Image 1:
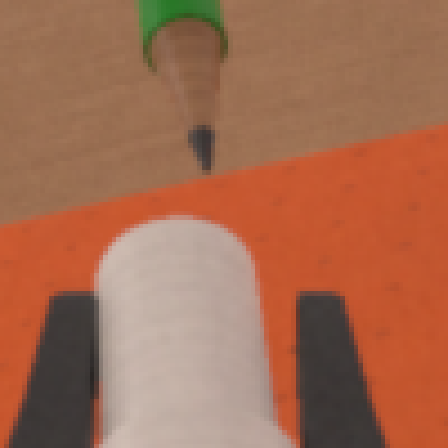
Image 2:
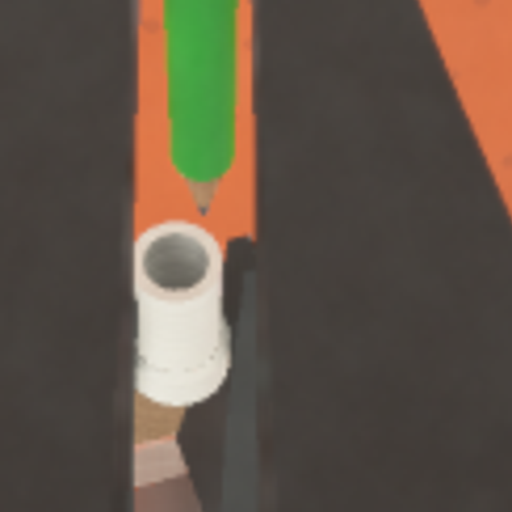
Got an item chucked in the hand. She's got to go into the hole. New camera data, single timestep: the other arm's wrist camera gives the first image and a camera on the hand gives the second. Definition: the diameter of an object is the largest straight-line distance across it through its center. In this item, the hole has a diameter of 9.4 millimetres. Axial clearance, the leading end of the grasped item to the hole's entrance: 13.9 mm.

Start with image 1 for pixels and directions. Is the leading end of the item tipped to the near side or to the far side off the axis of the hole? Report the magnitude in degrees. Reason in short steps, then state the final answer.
Leading end at (206, 168)
20 mm back along its center line: (183, 36)
If it were straight, that would be at (192, 52)
The difference has a component of 17.0 px to the near side
At about 8.9 px/mm, that's 17.0 / 8.9 = 1.9 mm
Its tail end leans asin(1.9 / 20) = 5° that way, so its leading end points to the far side
Answer: 5° to the far side

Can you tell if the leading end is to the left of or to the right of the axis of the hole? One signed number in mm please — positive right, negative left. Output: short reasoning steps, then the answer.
Leading end at (206, 168), hole at (176, 282)
Gap along the axis ≈ 13.9 mm
Pushed straight in, it lands at (218, 265)
Its miss has a component of 43.6 px right
Scale that way ≈ 12.26 px/mm
Offset = 43.6 / 12.26 = 3.6 mm
Answer: 3.6
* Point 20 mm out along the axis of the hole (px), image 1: (164, 146)
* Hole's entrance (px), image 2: (176, 261)
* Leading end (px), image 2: (203, 213)
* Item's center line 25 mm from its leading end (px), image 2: (202, 126)
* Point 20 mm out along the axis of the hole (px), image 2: (175, 187)
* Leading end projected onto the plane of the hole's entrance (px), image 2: (202, 263)

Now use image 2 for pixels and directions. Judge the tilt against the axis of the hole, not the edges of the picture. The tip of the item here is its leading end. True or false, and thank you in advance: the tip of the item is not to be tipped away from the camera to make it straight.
True
